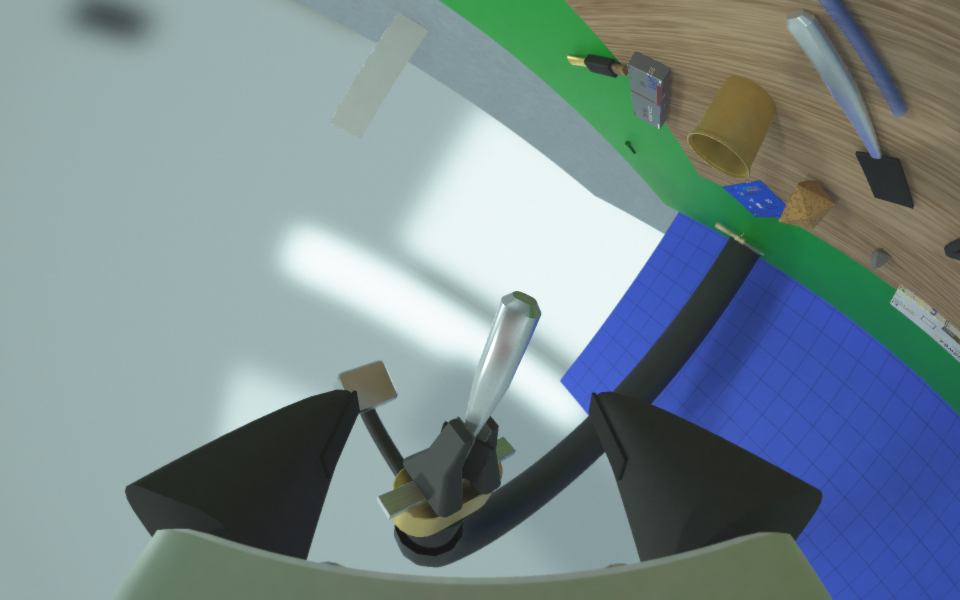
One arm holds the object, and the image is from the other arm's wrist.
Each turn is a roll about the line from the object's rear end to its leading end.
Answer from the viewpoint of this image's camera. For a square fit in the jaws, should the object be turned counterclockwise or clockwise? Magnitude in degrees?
27° clockwise
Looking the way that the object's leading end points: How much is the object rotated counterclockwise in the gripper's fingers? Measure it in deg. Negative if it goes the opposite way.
-27
